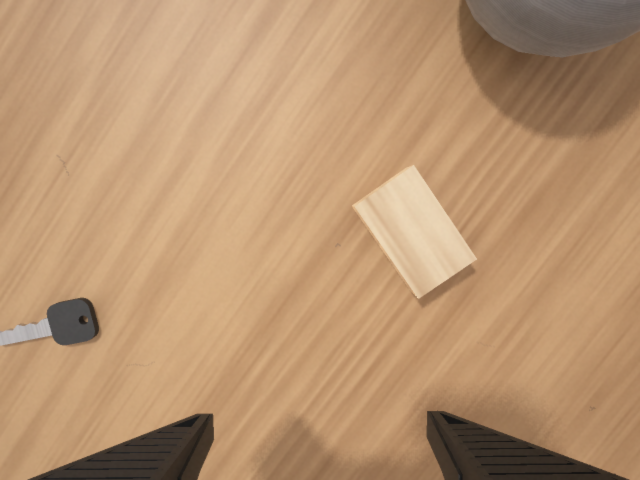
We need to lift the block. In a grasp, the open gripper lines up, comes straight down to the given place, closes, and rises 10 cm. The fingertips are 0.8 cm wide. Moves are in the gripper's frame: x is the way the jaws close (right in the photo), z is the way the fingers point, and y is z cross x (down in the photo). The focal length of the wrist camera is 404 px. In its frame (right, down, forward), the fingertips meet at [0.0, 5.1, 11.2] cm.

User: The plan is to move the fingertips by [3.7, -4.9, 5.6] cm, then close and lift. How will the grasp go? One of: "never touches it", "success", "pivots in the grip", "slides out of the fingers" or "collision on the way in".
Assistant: success

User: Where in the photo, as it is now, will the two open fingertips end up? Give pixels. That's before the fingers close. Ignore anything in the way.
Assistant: [338, 231] and [484, 230]

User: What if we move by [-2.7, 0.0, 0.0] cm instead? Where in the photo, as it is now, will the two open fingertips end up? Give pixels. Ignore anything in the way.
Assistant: [116, 427] and [328, 425]

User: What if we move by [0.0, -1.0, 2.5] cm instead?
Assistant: [231, 355] and [407, 353]

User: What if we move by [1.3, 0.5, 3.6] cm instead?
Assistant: [276, 384] and [437, 382]

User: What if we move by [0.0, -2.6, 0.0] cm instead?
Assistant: [209, 333] and [427, 331]
